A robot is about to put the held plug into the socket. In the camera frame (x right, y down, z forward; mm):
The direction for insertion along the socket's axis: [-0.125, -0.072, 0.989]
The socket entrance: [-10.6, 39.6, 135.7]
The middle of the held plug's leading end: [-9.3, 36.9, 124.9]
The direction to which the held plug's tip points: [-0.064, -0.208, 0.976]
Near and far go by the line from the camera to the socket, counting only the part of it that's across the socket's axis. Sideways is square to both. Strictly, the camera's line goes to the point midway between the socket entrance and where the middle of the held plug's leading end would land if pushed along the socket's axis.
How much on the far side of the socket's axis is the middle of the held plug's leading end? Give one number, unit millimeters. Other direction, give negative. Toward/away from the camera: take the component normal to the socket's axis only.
-3
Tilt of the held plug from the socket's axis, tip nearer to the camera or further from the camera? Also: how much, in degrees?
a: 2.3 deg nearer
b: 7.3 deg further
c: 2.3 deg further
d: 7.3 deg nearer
d
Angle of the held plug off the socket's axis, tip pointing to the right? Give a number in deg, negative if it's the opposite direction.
4.4
